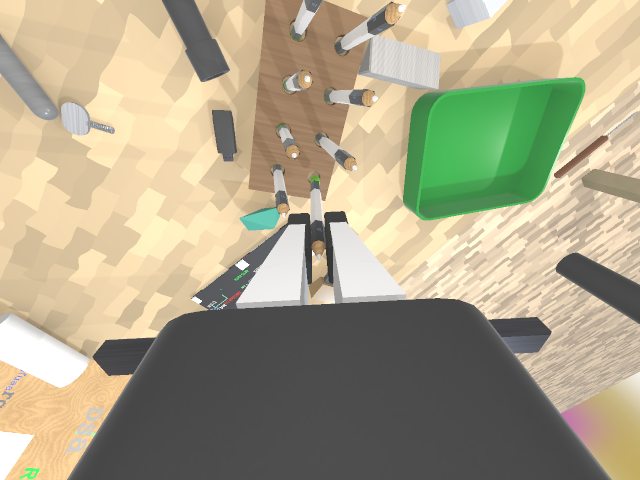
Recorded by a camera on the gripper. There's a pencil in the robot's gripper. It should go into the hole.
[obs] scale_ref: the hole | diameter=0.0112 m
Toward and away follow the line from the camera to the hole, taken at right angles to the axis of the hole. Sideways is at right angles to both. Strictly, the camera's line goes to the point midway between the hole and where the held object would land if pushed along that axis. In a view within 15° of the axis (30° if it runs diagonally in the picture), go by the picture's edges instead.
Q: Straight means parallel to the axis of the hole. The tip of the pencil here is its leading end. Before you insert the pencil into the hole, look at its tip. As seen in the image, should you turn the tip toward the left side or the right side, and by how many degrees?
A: The left side, 7.9 degrees
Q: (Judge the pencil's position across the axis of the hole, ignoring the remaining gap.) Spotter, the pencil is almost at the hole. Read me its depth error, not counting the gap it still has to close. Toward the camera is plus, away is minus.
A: +1.5 mm
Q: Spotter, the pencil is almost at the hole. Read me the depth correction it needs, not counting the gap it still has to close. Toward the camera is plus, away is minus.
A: -1.5 mm
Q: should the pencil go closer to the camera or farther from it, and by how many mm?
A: farther from the camera, 1.5 mm
